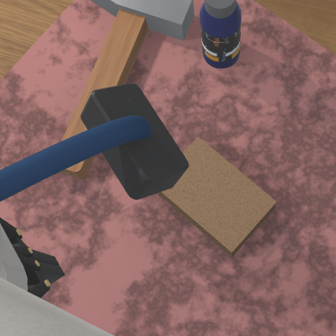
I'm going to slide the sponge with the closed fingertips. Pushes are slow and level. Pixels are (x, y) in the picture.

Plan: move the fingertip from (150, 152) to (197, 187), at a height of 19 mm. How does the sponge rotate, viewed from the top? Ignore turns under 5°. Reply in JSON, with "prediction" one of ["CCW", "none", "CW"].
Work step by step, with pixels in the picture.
In the picture, it goes mostly right.
The center of mass is at (214, 197).
The push's line passes through the center of mass.
Pushing right, through the center of mass, slides it with almost no turn.
Answer: {"prediction": "none"}
